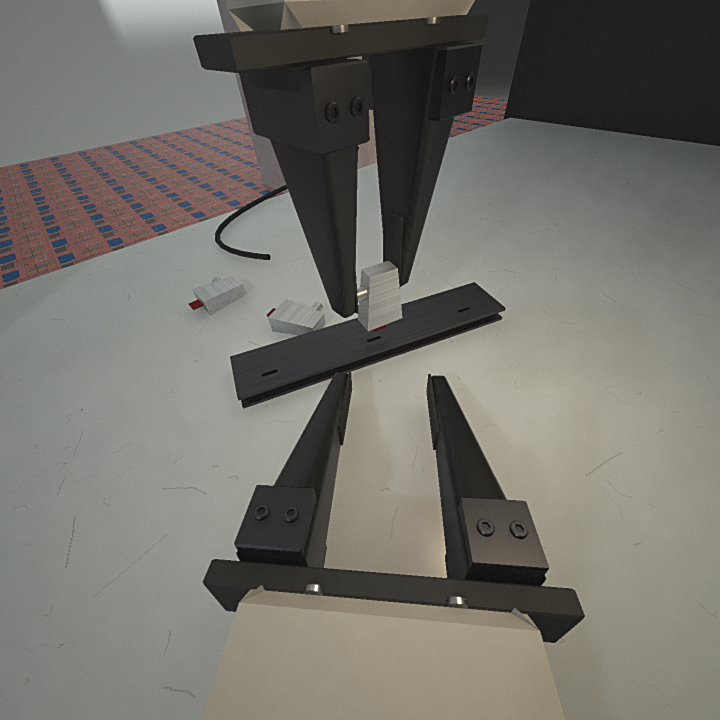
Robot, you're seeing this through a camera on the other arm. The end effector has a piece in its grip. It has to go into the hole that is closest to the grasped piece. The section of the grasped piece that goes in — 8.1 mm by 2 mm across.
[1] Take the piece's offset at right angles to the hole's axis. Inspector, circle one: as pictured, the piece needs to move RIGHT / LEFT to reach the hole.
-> Left

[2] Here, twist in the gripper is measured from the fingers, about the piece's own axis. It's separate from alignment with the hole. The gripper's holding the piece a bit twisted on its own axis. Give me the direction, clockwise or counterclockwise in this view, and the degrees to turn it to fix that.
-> Counterclockwise, 13.4°
